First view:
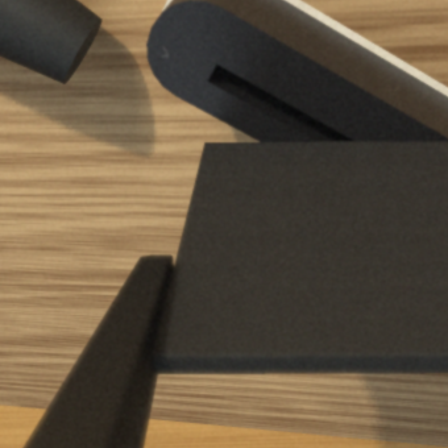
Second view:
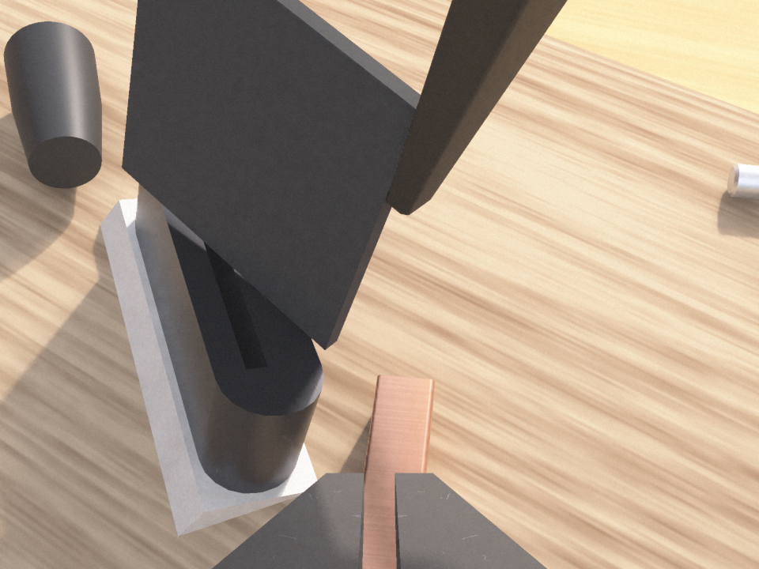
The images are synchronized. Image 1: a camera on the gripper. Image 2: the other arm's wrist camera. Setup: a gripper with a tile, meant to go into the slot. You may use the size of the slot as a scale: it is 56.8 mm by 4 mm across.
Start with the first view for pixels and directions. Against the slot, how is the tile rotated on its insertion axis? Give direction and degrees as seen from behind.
Anticlockwise 30°
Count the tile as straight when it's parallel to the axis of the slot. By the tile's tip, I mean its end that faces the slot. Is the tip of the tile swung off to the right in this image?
No.
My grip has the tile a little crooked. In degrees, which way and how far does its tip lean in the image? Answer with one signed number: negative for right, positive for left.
4°
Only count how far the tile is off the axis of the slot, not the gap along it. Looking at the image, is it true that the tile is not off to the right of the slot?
No
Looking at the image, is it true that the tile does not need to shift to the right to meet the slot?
Yes
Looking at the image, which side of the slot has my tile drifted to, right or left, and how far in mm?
Right, 1.9 mm
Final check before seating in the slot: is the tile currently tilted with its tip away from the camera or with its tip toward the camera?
It is tilted with its tip 2° toward the camera.
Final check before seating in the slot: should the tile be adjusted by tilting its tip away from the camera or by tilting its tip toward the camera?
It should be adjusted by tilting its tip 2° away from the camera.
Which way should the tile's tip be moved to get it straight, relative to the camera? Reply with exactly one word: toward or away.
away
